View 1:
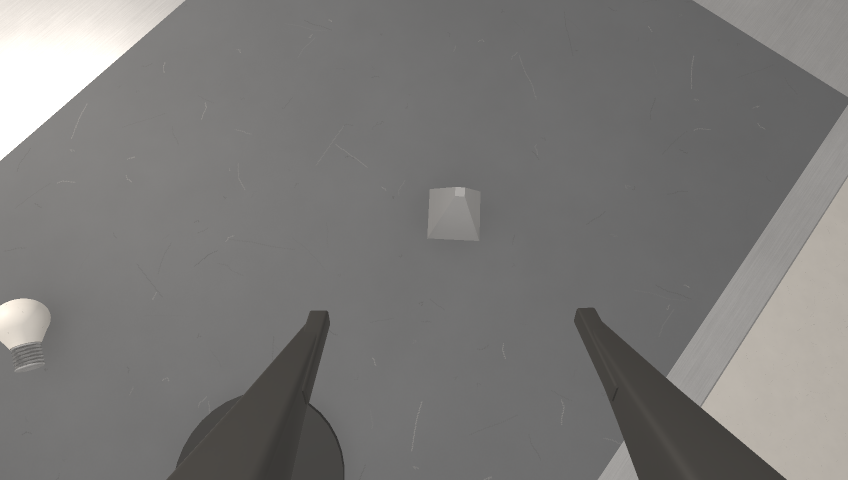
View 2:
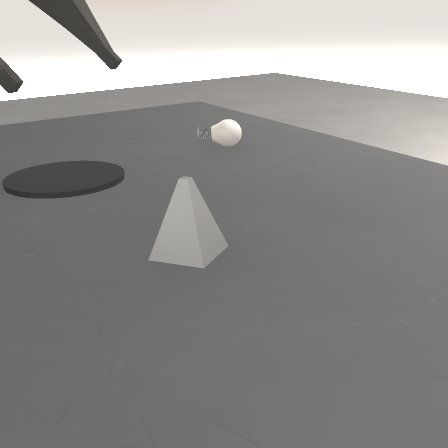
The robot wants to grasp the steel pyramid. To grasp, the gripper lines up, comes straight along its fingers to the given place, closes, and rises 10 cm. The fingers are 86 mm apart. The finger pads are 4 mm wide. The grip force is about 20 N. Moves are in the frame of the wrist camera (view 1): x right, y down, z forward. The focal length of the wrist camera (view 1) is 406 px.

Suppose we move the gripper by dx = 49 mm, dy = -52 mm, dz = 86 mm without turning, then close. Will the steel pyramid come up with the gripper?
No

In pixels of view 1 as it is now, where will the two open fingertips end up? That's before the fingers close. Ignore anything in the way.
(452, 195) and (605, 194)
